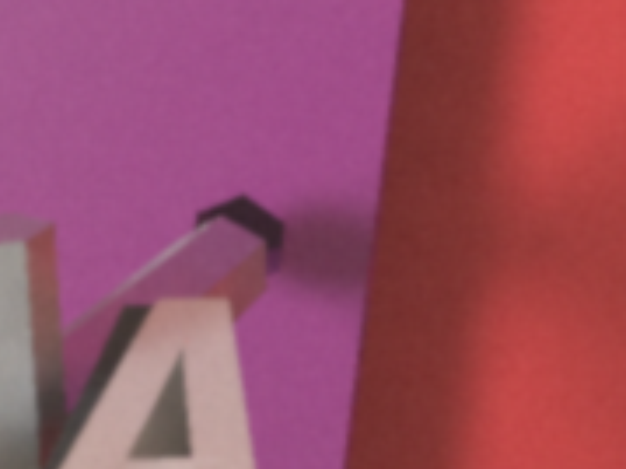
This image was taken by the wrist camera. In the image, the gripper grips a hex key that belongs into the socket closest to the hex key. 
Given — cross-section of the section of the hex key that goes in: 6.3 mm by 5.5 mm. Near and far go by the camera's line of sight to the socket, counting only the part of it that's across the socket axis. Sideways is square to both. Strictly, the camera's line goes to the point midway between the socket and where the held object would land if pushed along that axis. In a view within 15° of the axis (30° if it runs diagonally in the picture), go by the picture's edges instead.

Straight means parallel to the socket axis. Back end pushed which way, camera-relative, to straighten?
Toward the camera.
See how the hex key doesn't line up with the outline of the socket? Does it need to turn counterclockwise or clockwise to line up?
clockwise
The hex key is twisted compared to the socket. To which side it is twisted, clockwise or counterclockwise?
Counterclockwise
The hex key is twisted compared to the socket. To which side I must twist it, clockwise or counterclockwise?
Clockwise
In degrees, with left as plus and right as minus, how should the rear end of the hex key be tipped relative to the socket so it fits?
-8.8°
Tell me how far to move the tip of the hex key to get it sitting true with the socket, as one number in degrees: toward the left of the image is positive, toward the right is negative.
8.8°
